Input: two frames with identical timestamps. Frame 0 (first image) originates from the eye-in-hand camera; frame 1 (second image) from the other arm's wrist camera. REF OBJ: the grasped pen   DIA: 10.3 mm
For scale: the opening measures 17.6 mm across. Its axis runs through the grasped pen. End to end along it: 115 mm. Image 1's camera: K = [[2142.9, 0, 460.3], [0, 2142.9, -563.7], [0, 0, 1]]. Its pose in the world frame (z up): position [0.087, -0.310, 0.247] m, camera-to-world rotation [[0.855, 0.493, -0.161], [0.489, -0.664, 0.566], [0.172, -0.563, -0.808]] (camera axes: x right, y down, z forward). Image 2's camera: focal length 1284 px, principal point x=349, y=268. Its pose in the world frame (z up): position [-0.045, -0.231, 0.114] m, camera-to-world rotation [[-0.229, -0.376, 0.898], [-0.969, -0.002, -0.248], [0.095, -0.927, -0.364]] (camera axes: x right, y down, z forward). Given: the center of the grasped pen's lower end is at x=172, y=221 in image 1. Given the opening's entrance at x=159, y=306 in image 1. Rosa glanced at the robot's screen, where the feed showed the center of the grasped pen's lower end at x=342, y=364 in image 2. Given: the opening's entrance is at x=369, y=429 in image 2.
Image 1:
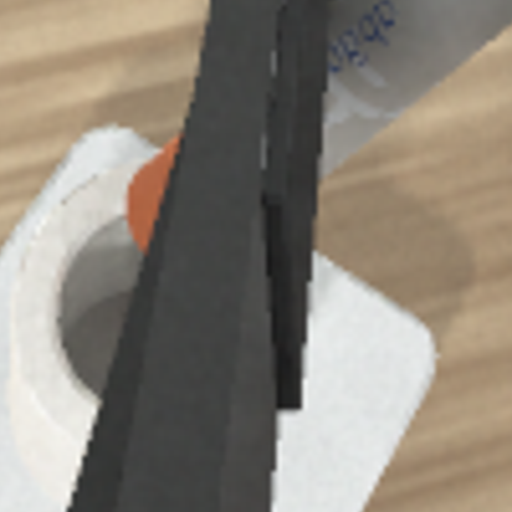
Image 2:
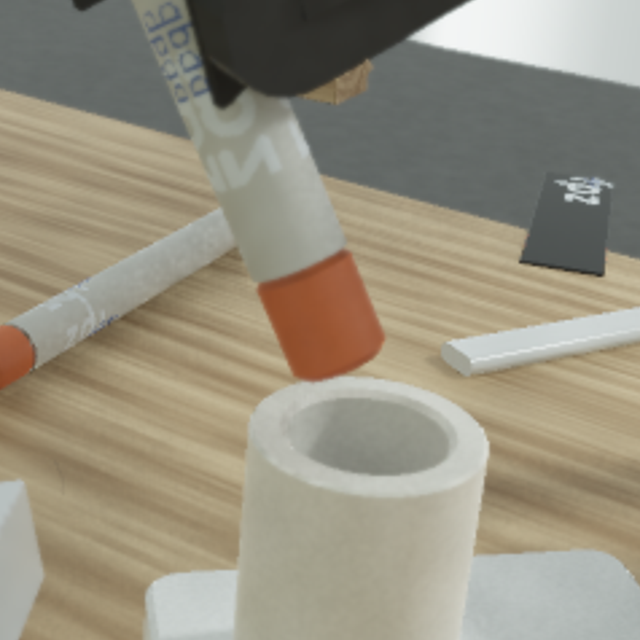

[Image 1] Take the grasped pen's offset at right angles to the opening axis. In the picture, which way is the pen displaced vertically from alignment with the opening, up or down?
Up

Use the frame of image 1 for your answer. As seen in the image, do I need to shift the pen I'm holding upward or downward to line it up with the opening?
downward

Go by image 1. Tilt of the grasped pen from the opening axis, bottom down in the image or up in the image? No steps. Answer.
Down

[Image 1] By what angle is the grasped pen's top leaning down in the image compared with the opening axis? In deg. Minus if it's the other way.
-12.7

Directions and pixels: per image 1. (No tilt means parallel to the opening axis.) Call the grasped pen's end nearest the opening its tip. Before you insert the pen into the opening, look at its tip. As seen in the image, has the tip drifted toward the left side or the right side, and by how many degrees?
The left side, 26.1 degrees

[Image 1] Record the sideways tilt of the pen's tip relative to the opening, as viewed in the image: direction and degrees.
Left, 26.1°

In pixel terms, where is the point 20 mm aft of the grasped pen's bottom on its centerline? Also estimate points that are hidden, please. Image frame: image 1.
x=299, y=113

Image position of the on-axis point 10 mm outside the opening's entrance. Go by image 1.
x=166, y=278

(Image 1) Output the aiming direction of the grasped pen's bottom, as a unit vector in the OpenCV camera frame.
[-0.58, 0.63, 0.52]

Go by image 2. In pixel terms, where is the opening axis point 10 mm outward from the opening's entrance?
x=378, y=345

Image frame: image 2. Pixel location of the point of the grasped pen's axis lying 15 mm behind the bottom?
x=286, y=230

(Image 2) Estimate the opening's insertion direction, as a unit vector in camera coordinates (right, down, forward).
[-0.09, 0.93, 0.36]

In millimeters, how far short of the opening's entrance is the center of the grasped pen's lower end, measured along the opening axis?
9.0 mm

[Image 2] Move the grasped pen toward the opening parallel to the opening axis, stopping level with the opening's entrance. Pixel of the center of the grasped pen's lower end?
x=334, y=441

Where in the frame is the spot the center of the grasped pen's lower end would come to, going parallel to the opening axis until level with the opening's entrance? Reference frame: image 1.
x=165, y=248
